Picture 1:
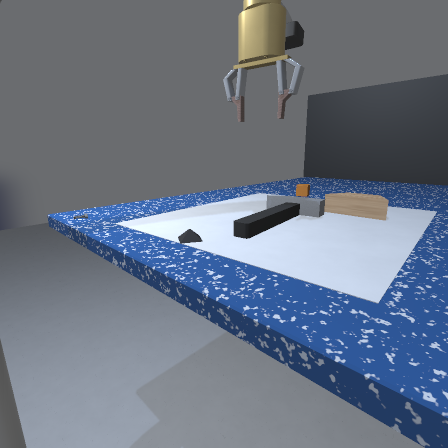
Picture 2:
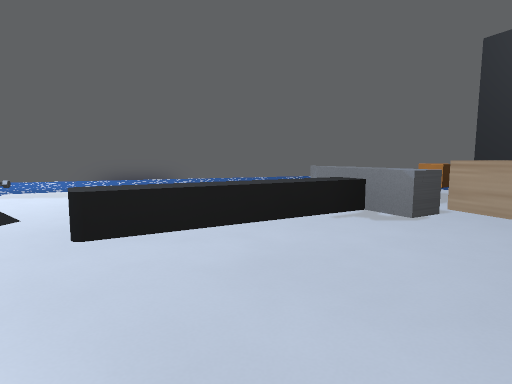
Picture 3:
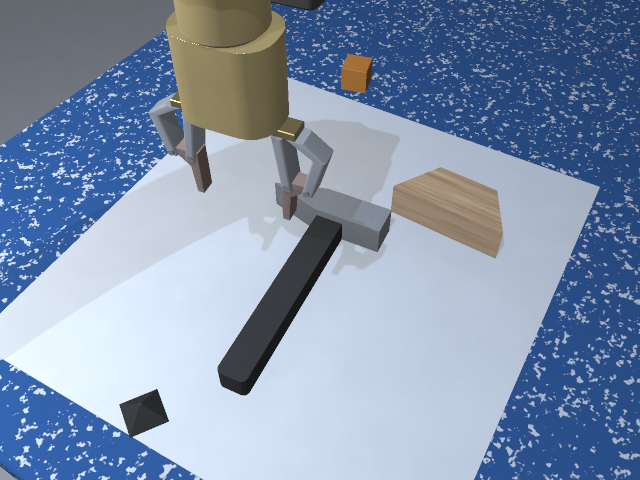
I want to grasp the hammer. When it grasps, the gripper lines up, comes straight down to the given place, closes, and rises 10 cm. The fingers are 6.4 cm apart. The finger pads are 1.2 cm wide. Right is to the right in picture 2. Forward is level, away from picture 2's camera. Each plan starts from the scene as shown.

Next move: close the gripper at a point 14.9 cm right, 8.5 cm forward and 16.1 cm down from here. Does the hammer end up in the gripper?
No.

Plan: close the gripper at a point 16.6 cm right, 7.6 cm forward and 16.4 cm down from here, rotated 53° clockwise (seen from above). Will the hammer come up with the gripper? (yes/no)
no

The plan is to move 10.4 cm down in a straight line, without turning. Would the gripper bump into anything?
No
